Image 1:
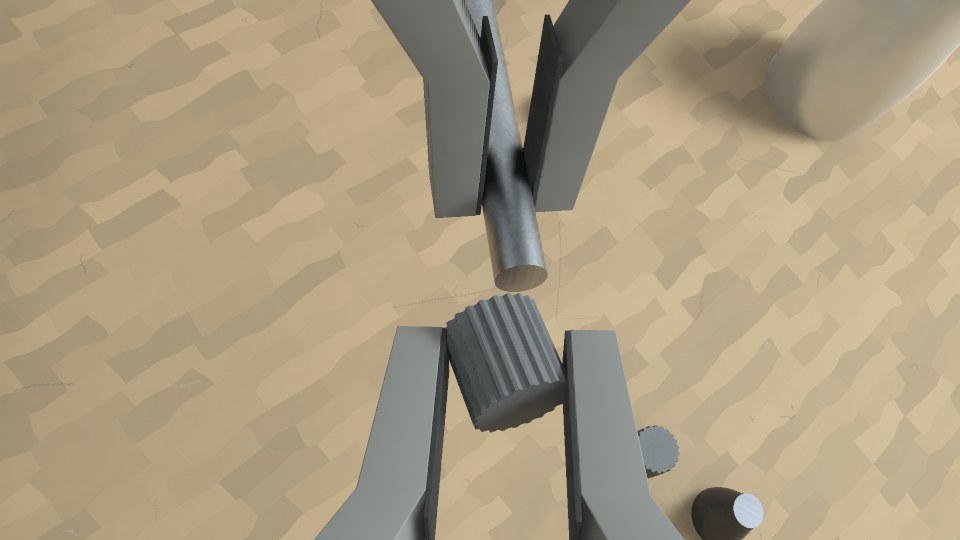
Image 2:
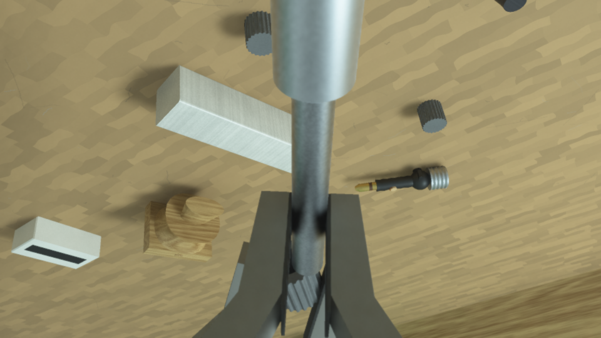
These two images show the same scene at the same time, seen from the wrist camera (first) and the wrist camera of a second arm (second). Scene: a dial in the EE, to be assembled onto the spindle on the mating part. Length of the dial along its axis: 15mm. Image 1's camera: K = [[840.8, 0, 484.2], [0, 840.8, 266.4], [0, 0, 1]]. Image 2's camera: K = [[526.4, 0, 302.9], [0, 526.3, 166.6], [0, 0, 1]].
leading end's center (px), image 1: (488, 321)
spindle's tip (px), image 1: (521, 278)
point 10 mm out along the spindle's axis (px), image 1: (531, 335)
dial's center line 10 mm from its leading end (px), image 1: (511, 377)
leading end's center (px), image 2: (287, 261)
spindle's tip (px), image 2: (307, 262)
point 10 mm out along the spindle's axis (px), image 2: (306, 280)
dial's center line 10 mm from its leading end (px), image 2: (294, 279)
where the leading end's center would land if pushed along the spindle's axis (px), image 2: (287, 251)
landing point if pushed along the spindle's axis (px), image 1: (483, 291)
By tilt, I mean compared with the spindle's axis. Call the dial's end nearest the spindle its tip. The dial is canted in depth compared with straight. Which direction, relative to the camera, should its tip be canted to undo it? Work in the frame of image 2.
Toward the camera
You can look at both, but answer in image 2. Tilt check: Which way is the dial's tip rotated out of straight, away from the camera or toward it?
The tip is rotated 2° away from the camera.
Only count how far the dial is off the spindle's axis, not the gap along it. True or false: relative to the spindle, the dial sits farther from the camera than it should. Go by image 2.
True
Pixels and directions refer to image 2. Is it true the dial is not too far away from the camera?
No
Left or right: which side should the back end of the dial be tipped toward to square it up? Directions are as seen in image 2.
Left
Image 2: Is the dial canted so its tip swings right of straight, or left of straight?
Left
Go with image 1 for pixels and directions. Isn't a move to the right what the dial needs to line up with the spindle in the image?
Yes
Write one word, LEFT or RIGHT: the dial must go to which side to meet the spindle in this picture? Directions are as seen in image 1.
RIGHT
